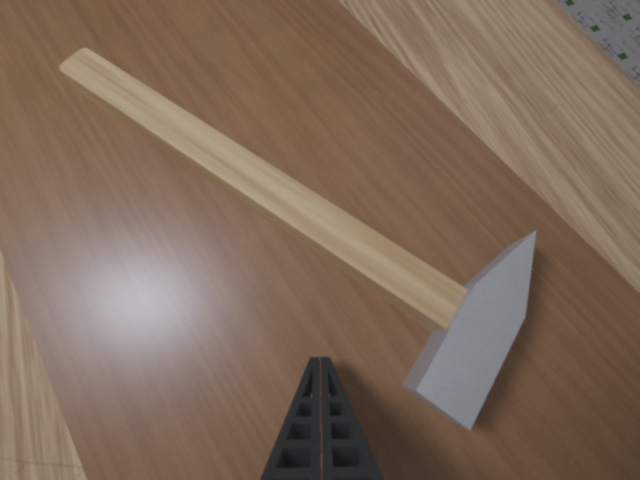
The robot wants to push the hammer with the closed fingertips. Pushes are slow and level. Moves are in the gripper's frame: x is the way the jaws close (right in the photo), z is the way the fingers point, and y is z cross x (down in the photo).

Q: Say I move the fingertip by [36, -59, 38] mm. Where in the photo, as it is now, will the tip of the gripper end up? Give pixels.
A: [395, 203]

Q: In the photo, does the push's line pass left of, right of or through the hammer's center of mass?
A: Left of it

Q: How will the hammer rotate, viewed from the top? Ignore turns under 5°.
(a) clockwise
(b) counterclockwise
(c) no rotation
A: a
